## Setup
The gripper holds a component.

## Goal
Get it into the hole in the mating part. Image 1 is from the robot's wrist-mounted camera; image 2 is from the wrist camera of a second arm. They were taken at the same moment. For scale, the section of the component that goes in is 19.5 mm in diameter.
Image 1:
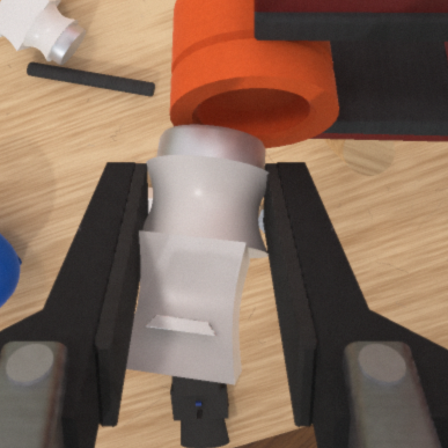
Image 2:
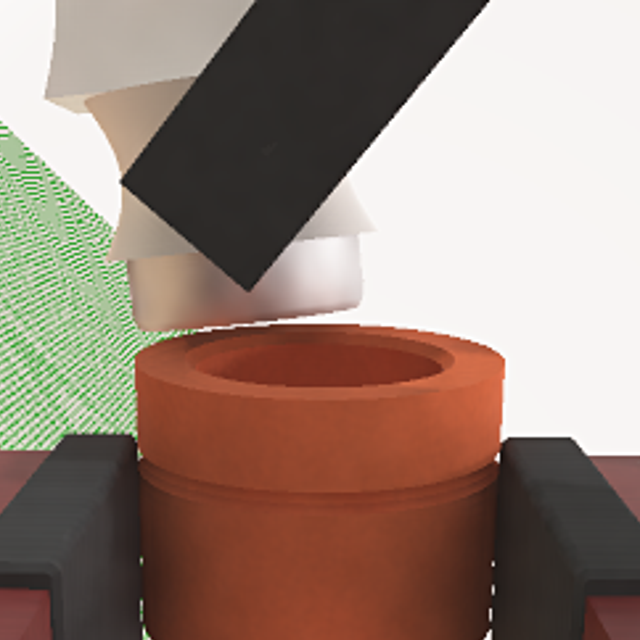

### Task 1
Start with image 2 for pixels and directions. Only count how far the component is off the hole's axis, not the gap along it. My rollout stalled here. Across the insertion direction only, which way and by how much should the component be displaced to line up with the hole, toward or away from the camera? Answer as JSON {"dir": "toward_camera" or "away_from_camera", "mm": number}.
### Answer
{"dir": "toward_camera", "mm": 7.8}
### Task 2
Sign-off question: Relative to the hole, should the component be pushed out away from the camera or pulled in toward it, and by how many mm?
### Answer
In toward the camera, 7.8 mm
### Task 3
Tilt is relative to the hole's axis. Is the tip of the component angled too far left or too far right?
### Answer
Too far right
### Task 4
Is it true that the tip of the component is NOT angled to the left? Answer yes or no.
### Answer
yes
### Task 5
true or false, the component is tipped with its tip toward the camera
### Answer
true
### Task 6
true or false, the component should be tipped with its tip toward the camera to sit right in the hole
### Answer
false
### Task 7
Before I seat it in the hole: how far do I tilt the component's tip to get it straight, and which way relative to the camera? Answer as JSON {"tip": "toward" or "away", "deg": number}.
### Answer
{"tip": "away", "deg": 7}
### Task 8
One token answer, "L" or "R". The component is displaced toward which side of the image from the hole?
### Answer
L
